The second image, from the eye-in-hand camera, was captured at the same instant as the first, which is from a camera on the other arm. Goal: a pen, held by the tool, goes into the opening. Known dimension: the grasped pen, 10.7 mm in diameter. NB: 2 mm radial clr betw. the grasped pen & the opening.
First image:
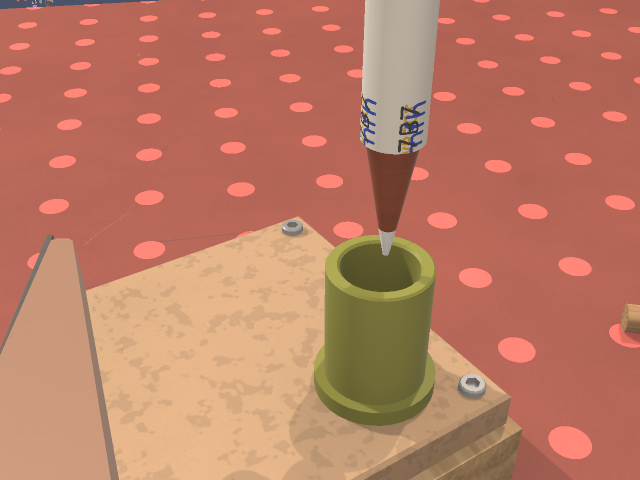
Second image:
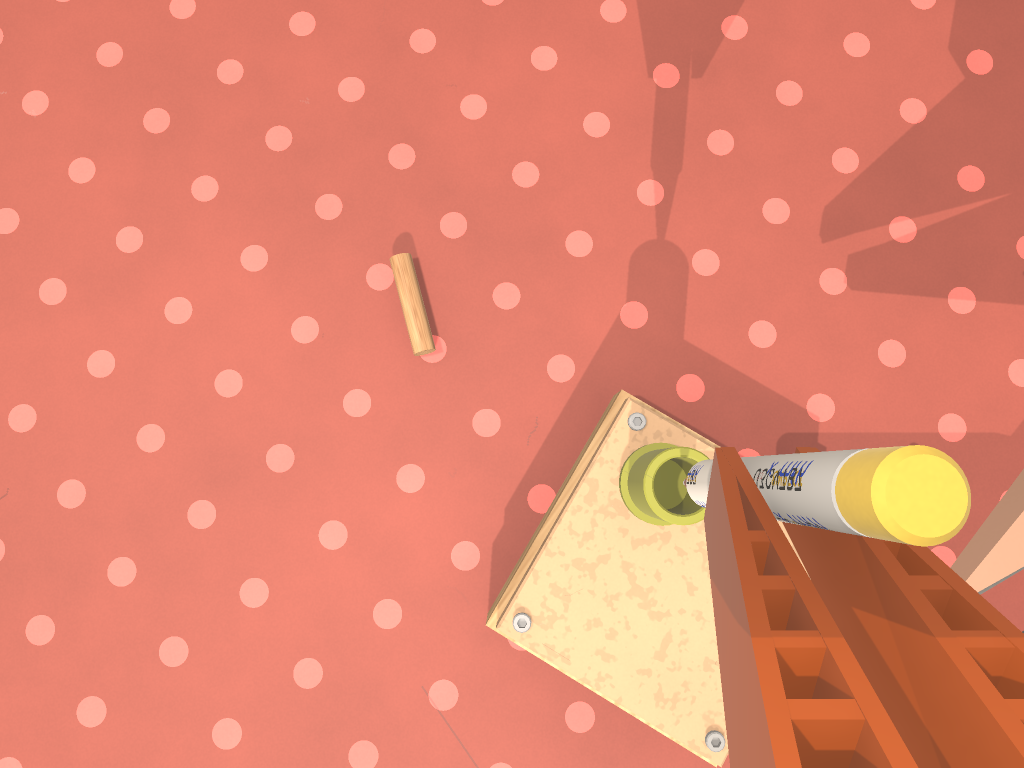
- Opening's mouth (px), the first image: [380, 264]
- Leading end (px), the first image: [385, 253]
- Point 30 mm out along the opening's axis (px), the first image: [389, 111]
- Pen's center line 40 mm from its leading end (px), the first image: [400, 33]
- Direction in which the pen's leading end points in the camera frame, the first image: [0.00, 0.82, 0.57]
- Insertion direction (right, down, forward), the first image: [0.00, 0.82, 0.57]
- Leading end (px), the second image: [685, 482]
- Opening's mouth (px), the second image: [682, 485]
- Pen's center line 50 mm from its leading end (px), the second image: [752, 486]
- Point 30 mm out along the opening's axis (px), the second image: [716, 488]
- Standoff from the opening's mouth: 3 mm
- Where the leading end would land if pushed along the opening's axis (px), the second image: [682, 482]
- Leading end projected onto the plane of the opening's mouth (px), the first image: [384, 265]
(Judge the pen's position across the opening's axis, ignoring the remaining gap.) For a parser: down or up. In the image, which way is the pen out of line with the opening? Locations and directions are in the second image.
up
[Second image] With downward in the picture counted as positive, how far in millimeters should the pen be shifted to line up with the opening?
+1 mm
